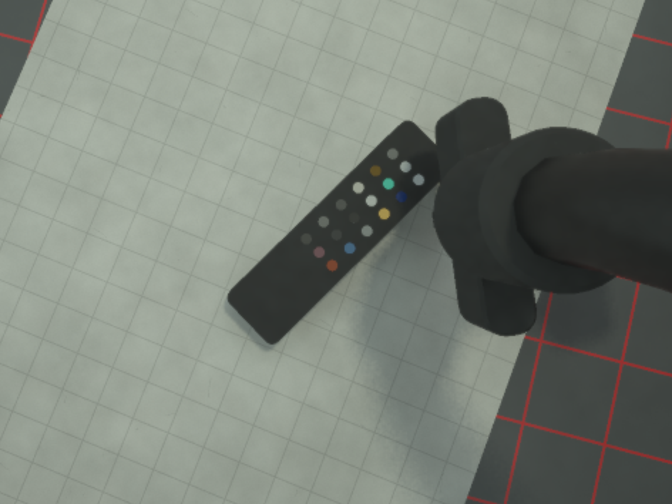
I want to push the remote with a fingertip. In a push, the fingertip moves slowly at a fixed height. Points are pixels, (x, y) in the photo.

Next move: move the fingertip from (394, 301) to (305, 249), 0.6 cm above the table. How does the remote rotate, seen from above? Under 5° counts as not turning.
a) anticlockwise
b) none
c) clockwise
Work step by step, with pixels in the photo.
In the photo, it goes mostly left.
The center of mass is at (339, 230).
The push's line passes below the center of mass.
Pushing left, below the center of mass, turns it clockwise.
Answer: c
